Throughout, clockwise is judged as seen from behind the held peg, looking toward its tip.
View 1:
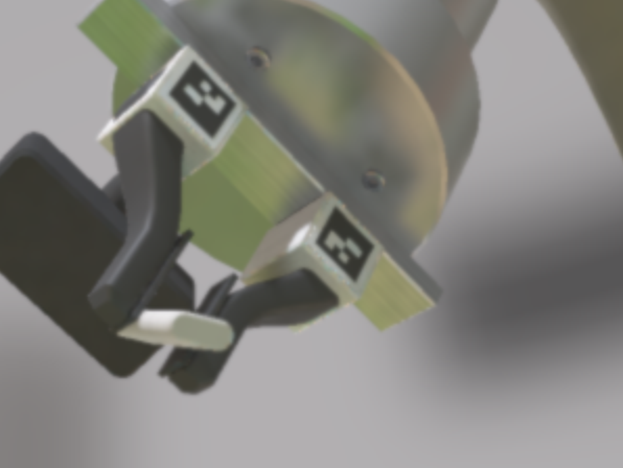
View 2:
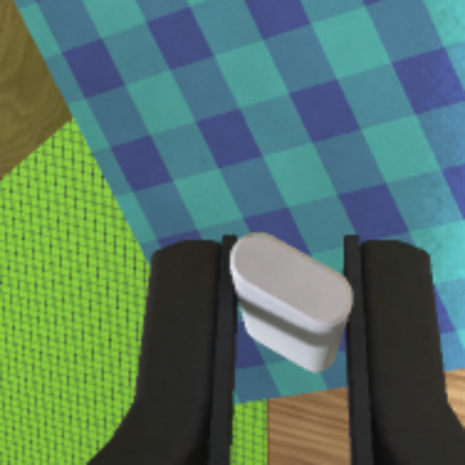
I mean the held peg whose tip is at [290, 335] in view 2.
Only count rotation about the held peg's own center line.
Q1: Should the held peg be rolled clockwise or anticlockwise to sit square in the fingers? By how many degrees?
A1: Anticlockwise, 29 degrees
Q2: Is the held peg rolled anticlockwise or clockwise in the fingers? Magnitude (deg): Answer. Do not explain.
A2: Clockwise, 29 degrees
